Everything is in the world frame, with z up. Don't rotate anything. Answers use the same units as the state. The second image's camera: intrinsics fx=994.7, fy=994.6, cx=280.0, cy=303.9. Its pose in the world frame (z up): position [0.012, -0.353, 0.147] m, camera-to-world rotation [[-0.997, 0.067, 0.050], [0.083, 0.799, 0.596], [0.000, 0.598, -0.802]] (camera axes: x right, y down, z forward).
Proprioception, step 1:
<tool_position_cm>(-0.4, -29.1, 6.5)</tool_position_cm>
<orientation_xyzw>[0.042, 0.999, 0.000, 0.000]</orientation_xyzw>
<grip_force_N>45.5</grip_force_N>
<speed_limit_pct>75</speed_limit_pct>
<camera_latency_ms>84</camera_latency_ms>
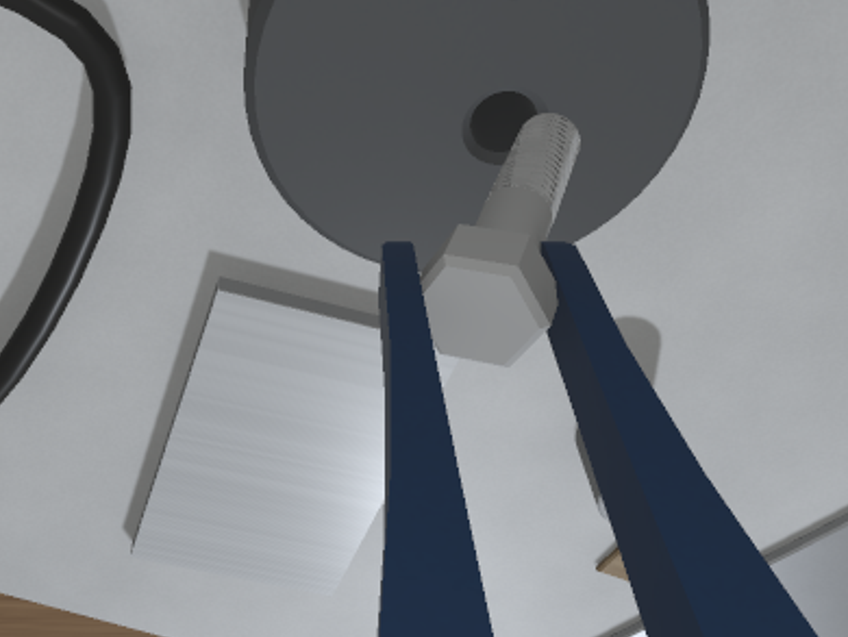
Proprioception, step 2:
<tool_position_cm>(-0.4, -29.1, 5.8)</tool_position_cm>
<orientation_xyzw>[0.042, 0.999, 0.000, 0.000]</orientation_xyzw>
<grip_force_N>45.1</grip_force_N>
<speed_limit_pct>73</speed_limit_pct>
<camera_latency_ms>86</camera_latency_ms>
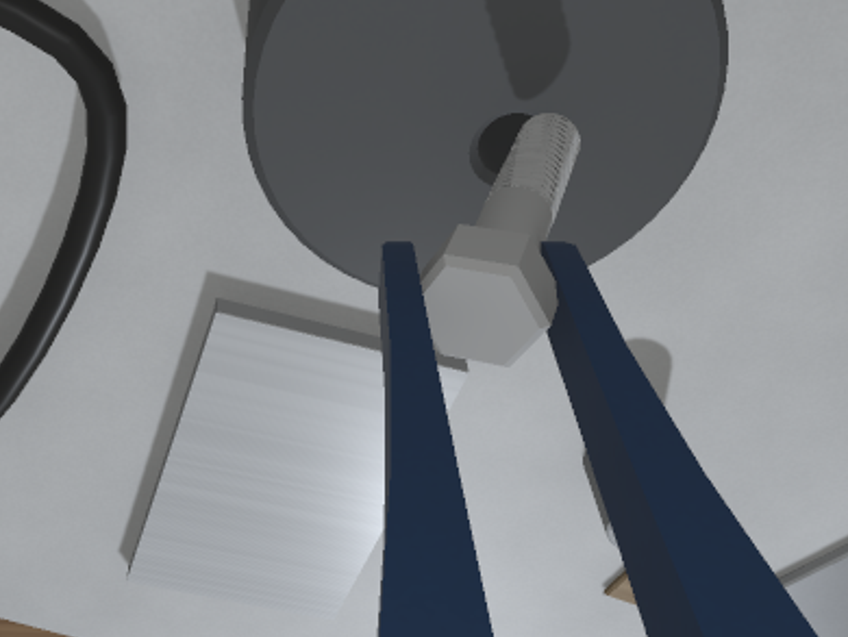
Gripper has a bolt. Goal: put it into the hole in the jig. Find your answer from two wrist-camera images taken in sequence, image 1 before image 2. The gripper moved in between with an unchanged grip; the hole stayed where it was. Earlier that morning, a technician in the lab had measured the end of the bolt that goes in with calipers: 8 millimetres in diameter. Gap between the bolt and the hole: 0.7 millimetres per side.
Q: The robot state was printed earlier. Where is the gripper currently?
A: (-0.4, -29.1, 5.8)
